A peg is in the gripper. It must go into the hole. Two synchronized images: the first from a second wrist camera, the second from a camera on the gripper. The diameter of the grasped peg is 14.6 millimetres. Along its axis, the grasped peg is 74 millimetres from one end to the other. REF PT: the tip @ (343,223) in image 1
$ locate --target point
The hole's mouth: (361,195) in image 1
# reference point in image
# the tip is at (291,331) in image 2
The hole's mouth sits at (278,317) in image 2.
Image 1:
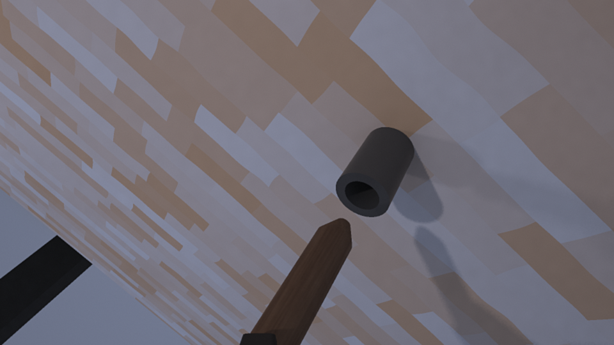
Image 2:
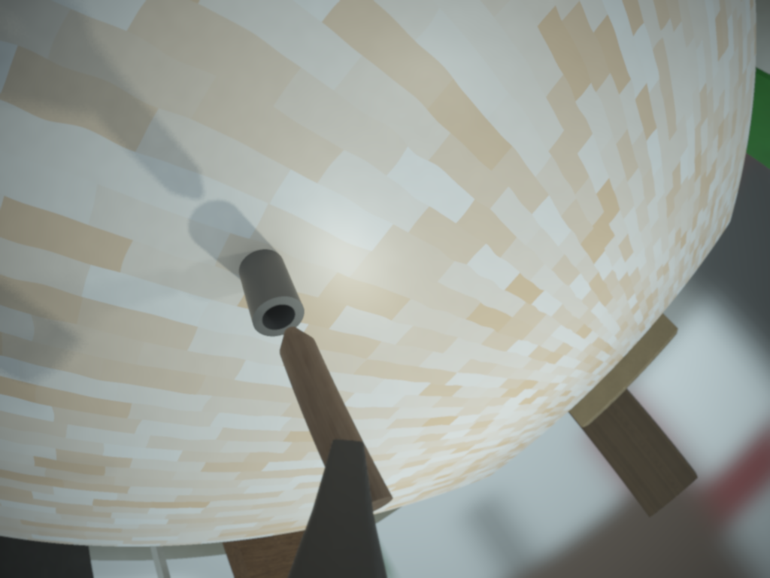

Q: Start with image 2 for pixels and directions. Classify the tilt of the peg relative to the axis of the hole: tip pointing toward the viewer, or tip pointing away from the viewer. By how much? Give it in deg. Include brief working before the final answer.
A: If it were straight, the peg would be seen about 49° from end-on
It's seen about 49° from end-on
Its rear end leans 49 - 49 = 0°
=> 0°
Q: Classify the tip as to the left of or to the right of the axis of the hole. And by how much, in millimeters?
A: 2.7 mm right
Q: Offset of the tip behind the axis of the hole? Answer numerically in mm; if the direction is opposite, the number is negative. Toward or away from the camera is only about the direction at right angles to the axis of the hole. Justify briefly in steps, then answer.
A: Image 2: tip at (291,331), hole at (278,317)
Image 1: tip at (343,223), hole at (361,195)
Let g be the gap along the axis, d the offset away from image 2's camera, and s the offset to the right in image 2
s ≈ 2.7 mm
In image 2 it looks 7.0 mm out along the axis: 0.73 g + 0.69 d - 0.01 s = 7.0
In image 1 it looks 13.0 mm out along the axis: 0.73 g - 0.61 d + 0.3 s = 13.0
Solving: g = 13.4 mm, d = -4.0 mm
=> -4.0
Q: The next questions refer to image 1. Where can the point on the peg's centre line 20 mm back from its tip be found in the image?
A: (321,261)
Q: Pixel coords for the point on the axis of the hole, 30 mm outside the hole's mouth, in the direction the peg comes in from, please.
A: (330,249)
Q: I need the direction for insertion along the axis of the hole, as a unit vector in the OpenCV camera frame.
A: [0.47, -0.60, 0.65]
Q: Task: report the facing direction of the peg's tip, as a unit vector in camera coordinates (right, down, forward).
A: [0.47, -0.60, 0.65]
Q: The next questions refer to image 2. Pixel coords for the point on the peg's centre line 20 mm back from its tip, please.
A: (306,370)
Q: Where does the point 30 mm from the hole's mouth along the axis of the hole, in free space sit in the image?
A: (299,371)
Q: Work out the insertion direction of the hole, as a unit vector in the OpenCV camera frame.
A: [-0.45, -0.63, 0.63]
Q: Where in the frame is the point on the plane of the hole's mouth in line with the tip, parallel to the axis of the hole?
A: (282,309)
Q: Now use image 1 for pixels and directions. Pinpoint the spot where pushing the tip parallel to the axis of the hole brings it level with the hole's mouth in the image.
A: (356,201)
